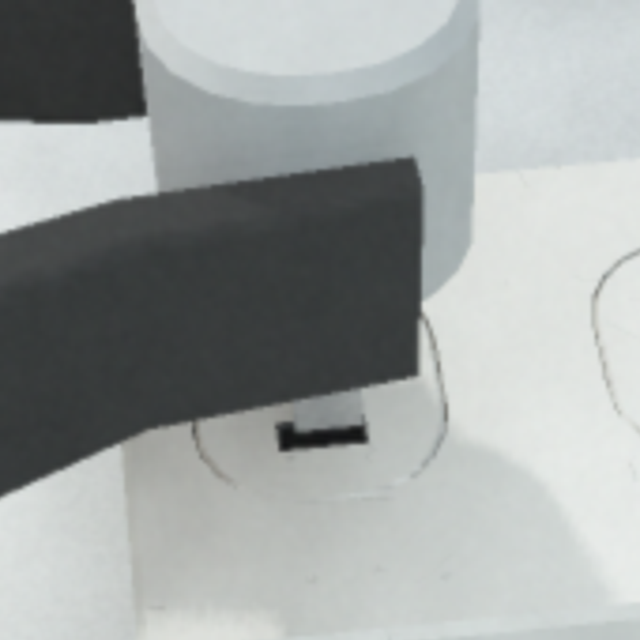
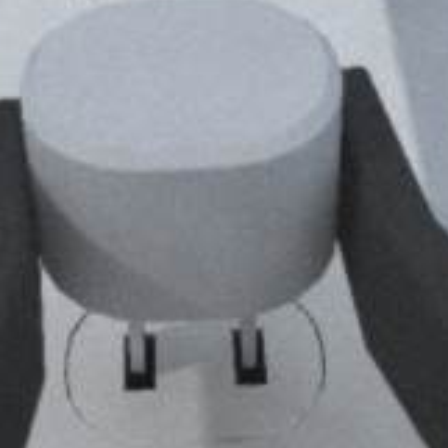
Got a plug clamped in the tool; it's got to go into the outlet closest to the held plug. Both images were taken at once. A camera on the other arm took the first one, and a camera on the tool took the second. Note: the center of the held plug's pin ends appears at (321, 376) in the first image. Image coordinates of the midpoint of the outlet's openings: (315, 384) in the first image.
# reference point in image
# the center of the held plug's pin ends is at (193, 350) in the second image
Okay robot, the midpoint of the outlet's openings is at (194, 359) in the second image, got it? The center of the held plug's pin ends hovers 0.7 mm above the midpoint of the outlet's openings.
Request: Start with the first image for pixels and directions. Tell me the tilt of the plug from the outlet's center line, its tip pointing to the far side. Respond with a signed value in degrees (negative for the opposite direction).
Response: -0.1
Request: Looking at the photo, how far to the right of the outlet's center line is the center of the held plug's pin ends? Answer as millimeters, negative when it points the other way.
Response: +0.6
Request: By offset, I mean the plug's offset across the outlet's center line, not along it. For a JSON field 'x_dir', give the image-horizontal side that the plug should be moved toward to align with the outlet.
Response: left
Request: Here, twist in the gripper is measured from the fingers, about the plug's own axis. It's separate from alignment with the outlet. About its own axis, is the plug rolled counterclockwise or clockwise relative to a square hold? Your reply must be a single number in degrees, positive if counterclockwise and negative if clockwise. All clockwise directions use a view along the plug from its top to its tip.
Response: -4.1
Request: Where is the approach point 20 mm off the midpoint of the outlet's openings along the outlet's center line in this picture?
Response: (306, 206)
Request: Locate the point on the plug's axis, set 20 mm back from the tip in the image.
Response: (313, 197)
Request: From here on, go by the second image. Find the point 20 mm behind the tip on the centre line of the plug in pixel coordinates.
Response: (187, 228)
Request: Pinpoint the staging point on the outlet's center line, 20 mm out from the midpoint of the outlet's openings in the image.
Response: (189, 237)
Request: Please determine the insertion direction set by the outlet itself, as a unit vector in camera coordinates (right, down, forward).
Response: [0.03, 0.79, 0.61]
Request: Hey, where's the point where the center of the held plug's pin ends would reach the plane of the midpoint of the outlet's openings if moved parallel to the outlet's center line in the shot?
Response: (193, 354)
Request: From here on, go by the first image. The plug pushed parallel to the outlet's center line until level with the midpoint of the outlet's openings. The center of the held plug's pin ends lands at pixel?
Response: (321, 382)
